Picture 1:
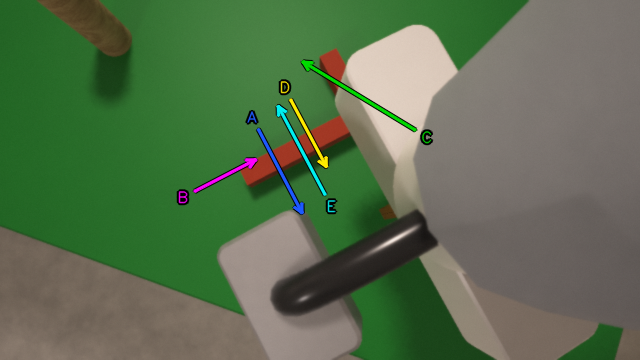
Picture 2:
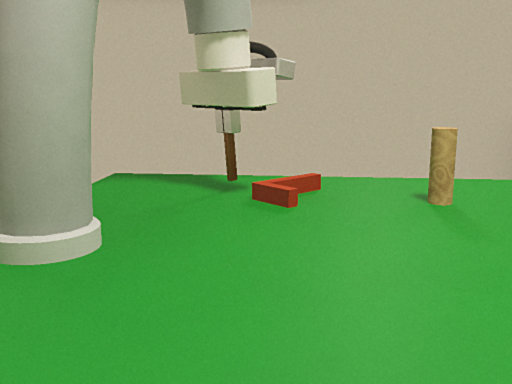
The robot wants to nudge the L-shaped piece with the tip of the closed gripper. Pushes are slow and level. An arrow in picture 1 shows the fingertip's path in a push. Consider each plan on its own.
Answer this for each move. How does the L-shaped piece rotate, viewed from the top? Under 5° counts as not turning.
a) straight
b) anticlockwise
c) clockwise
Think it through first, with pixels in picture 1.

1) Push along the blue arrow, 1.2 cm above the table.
Center of mass: [318, 126]
Path: [258, 129] to [301, 212]
Looking along the push, its line passes 4.1 cm right of the center of mass.
Pushing on the right turns it counterclockwise.
Answer: b

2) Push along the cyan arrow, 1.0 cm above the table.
Center of mass: [318, 126]
Path: [324, 194] to [278, 106]
Looking along the push, its line passes 2.0 cm left of the center of mass.
Pushing on the left turns it clockwise.
Answer: c
